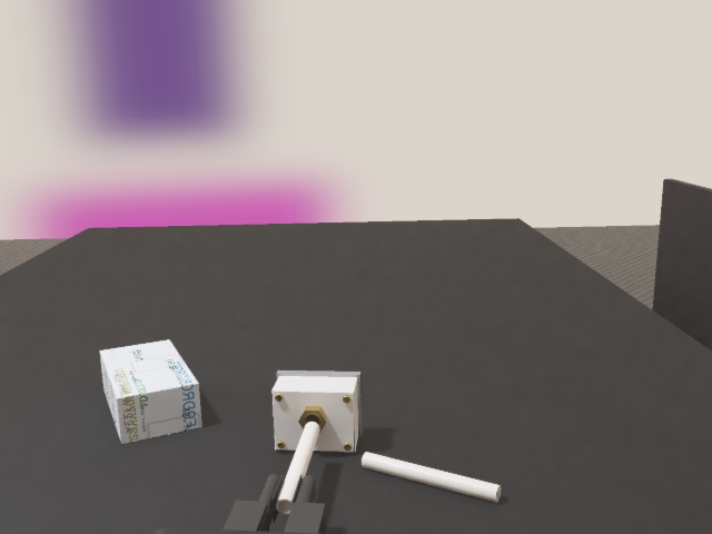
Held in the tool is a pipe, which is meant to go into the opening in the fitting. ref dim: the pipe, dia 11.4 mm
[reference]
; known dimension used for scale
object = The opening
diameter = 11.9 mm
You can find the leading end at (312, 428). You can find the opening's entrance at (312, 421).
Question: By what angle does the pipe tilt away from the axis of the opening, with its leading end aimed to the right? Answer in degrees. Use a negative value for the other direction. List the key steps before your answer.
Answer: Leading end at (312, 428)
50 mm back along its center line: (300, 462)
If it were straight, that would be at (300, 462)
The difference has a component of 0.3 px to the left
At about 1.48 px/mm, that's 0.3 / 1.48 = 0.2 mm
Its rear end leans asin(0.2 / 50) = 0° that way
=> 0
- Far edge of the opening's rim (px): (310, 428)
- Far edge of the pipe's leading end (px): (310, 435)
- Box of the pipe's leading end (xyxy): [304, 421, 319, 435]
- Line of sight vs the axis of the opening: 28°
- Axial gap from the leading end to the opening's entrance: 10.8 mm
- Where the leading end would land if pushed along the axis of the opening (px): (314, 422)
